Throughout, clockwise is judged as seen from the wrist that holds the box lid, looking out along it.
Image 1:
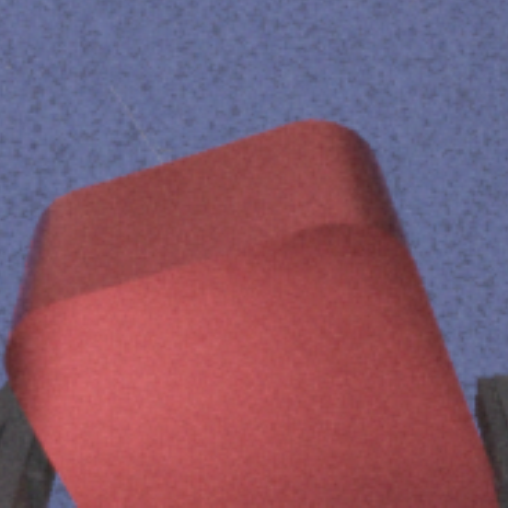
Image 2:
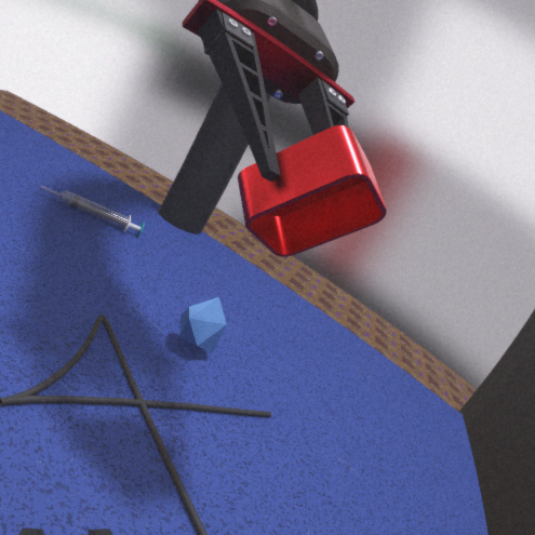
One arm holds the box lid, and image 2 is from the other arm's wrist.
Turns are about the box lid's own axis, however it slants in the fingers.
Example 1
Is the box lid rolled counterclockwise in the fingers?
Yes

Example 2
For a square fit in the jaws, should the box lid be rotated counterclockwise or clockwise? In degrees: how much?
Clockwise, 19°

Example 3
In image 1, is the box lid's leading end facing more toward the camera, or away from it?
Away
